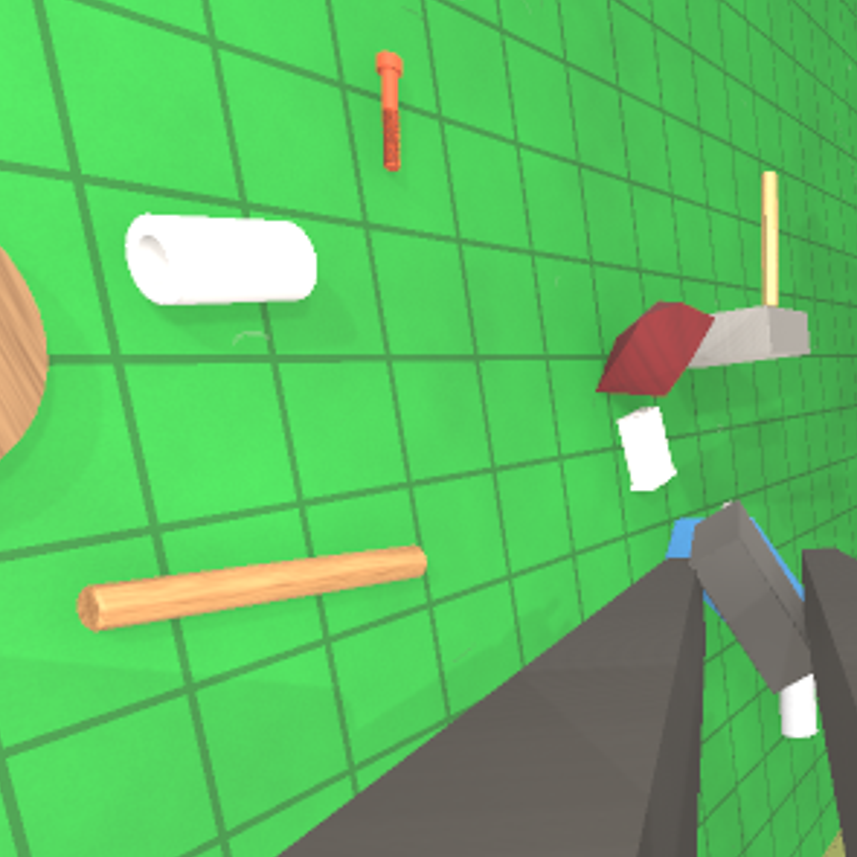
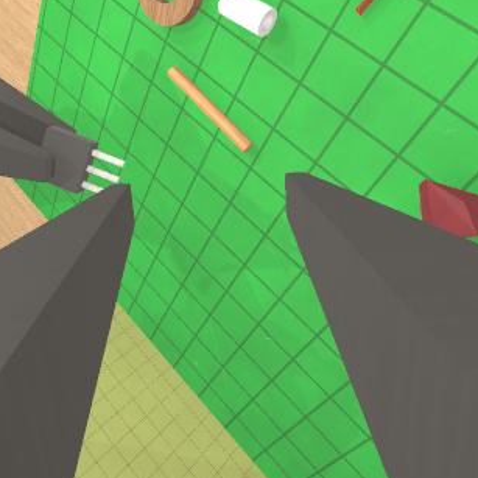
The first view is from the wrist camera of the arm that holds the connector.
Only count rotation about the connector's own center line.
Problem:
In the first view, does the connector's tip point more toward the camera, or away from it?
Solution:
away
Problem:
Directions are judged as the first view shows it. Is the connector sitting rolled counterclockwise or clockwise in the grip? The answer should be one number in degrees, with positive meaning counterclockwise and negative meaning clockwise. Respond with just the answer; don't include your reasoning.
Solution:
27.5
